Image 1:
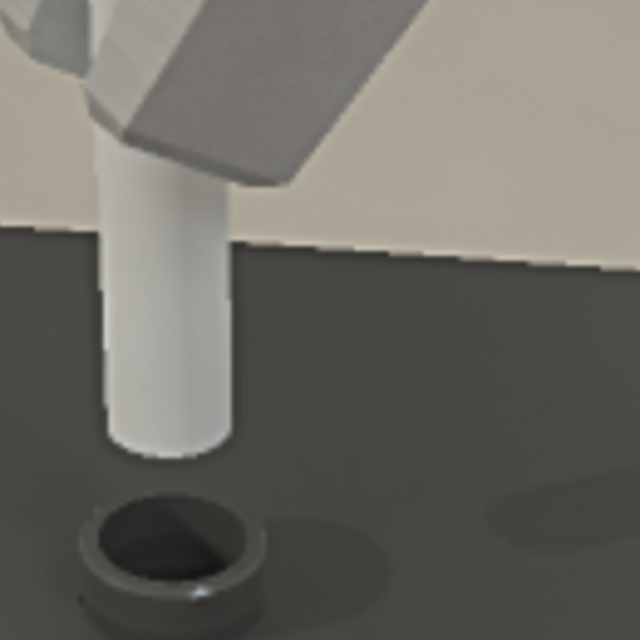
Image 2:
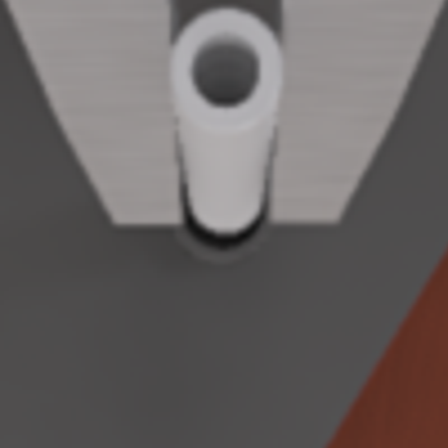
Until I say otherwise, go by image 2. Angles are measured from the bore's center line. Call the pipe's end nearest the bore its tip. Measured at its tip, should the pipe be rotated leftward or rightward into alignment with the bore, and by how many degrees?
Leftward, 3°
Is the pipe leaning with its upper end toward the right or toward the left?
Its upper end is leaning toward the left.
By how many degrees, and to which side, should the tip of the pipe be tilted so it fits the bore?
3° to the left
